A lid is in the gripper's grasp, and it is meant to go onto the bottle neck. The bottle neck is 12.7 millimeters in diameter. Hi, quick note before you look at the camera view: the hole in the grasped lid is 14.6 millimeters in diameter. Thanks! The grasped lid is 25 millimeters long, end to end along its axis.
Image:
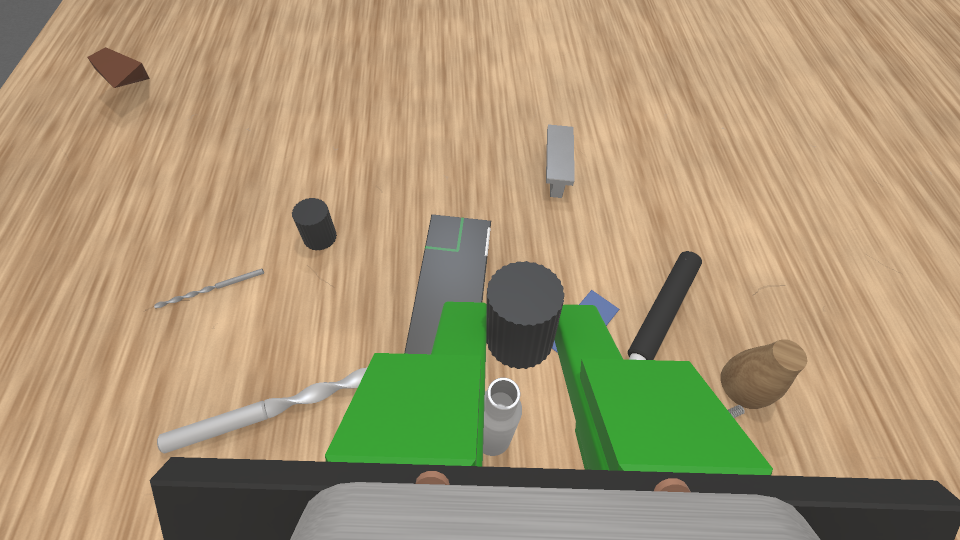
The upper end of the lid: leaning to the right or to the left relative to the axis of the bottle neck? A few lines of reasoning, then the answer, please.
Lower end at [519, 338]
20 mm back along its center line: [524, 302]
If it were straight, that would be at [528, 307]
The difference has a component of 5.0 px to the left
At about 3.74 px/mm, that's 5.0 / 3.74 = 1.3 mm
Its upper end leans asin(1.3 / 20) = 4° that way, so its lower end points to the right
So: left
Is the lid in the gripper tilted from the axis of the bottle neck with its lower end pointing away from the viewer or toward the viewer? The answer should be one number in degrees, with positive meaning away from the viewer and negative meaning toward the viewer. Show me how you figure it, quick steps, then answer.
Lower end at [519, 338]
20 mm back along its center line: [524, 302]
If it were straight, that would be at [528, 307]
The difference has a component of 4.0 px away from the viewer
At about 3.26 px/mm, that's 4.0 / 3.26 = 1.2 mm
Its upper end leans asin(1.2 / 20) = 3° that way, so its lower end points toward the viewer
So: -3
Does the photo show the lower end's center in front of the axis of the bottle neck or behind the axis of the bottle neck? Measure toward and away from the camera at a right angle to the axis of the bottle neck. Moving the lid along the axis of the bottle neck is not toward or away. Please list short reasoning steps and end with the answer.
Lower end at [519, 338], bottle neck at [503, 393]
Gap along the axis ≈ 47.5 mm
Pushed straight on, it lands at [505, 389]
Its miss has a component of 4.3 px away from the viewer
Scale that way ≈ 2.53 px/mm
Offset = 4.3 / 2.53 = 1.7 mm
So: behind
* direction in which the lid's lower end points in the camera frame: [0.00, 0.59, 0.80]
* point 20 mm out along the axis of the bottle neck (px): [508, 374]
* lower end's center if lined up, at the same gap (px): [517, 342]
